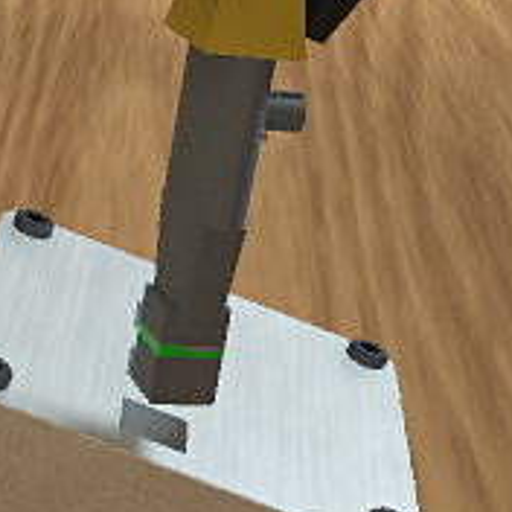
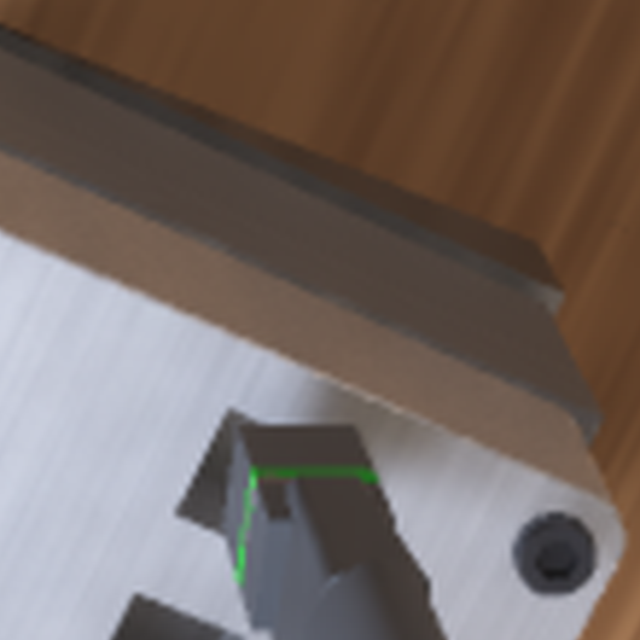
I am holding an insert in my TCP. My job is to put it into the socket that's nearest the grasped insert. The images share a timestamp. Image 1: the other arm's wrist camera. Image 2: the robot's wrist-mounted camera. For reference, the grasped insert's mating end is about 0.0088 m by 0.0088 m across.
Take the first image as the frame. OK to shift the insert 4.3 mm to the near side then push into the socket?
Not yet. That move goes the wrong way. Tilt the insert's back end 14° right and 3° to the near side, pivoting on its leading end. Twist it 19° clockwise, as seen from its back end. Shift the insert 4.3 mm to the far side. Then guide it straight in.
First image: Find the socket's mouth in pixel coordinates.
[154, 424]
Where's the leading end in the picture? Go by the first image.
[171, 392]
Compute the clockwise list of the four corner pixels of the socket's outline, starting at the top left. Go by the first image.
[123, 396], [188, 421], [185, 454], [118, 428]
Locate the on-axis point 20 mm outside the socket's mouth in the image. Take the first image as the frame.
[211, 298]
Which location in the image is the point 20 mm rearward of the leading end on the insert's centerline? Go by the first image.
[196, 247]
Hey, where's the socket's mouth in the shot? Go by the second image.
[257, 486]
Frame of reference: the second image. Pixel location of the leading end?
[287, 474]
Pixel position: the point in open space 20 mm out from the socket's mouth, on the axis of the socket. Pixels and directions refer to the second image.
[258, 594]
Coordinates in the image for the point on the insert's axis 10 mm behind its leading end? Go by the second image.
[314, 548]
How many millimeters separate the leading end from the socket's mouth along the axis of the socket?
7.4 mm
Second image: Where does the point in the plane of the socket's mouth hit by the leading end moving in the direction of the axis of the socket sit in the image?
[286, 439]
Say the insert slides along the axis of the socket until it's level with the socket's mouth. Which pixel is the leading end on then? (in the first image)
[150, 438]
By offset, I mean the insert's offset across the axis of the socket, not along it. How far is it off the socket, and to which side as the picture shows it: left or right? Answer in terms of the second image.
2.3 mm to the right
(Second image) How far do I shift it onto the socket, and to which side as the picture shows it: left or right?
2.3 mm to the left
